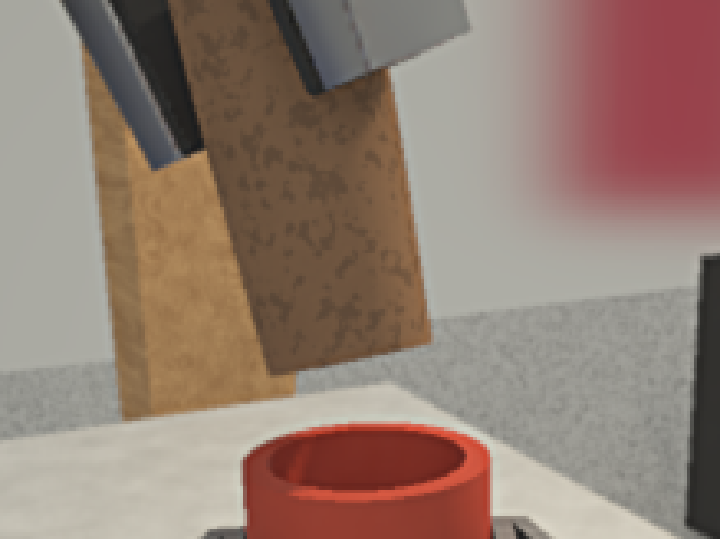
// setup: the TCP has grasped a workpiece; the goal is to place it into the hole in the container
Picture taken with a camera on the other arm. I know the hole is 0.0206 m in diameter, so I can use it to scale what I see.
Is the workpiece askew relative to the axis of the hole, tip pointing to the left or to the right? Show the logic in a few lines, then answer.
Tip at (351, 359)
30 mm back along its center line: (289, 69)
If it were straight, that would be at (339, 56)
The difference has a component of 52.2 px to the left
At about 10.18 px/mm, that's 52.2 / 10.18 = 5.1 mm
Its back end leans asin(5.1 / 30) = 10° that way, so its tip points to the right
=> right
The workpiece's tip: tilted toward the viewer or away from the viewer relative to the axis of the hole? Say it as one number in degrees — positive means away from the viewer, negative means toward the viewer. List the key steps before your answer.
If it were straight, the workpiece would be seen about 77° from end-on
It's seen about 89° from end-on
Its back end leans 89 - 77 = 12° away from the viewer, so its tip points toward the viewer
=> -12
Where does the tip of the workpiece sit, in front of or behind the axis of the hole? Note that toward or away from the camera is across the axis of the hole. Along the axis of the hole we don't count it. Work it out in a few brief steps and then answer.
Tip at (351, 359), hole at (366, 457)
Gap along the axis ≈ 9.4 mm
Pushed straight in, it lands at (355, 445)
Its miss has a component of 12.1 px away from the viewer
Scale that way ≈ 2.93 px/mm
Offset = 12.1 / 2.93 = 4.1 mm
=> behind
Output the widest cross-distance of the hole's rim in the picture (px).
200 px
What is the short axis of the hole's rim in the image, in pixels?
62 px
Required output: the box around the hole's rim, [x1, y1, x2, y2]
[266, 428, 466, 491]
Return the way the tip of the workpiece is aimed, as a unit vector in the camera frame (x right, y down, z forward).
[0.20, 0.97, 0.10]
